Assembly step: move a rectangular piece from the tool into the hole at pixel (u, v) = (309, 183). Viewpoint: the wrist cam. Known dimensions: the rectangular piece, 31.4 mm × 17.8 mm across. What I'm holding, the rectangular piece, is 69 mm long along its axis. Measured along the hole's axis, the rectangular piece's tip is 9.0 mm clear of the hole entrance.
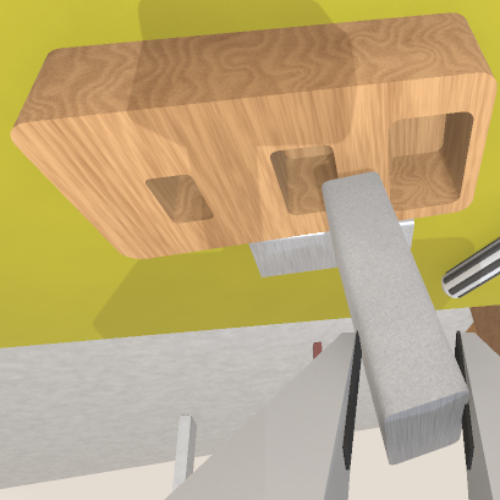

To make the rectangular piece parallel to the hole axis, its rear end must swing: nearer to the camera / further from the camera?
further

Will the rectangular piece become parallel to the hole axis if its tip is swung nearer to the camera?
yes

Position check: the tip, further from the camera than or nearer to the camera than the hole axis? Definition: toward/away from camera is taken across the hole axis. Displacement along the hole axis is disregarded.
further

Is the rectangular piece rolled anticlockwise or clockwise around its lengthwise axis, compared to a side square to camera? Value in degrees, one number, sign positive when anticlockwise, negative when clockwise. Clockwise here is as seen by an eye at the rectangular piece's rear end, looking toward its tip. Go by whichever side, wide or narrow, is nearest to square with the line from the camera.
-8

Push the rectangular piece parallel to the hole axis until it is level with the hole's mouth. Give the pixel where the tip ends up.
(351, 191)

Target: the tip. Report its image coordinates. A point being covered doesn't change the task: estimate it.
(354, 212)

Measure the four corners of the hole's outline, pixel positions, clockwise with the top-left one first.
(267, 152), (332, 143), (343, 208), (289, 216)

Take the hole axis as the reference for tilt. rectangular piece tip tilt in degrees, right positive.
-6

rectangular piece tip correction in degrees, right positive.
6
